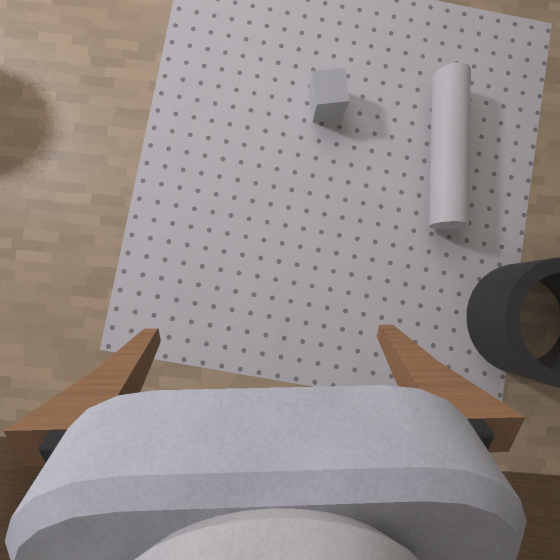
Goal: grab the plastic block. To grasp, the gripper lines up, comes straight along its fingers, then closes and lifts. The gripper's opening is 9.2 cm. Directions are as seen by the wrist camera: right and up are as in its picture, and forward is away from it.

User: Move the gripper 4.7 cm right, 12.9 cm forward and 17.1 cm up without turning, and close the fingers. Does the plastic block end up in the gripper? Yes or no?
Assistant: No
